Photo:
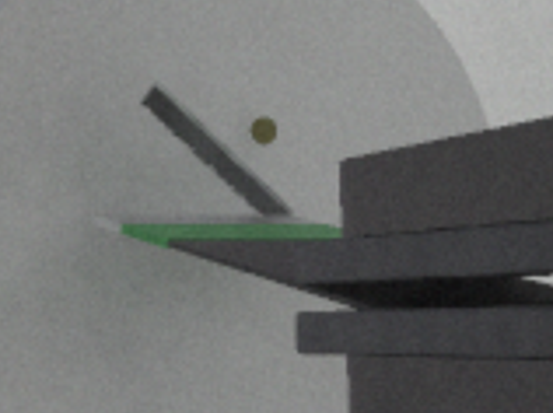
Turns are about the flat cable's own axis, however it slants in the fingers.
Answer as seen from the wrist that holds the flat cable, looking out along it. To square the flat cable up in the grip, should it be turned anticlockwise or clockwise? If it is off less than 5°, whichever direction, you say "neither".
neither
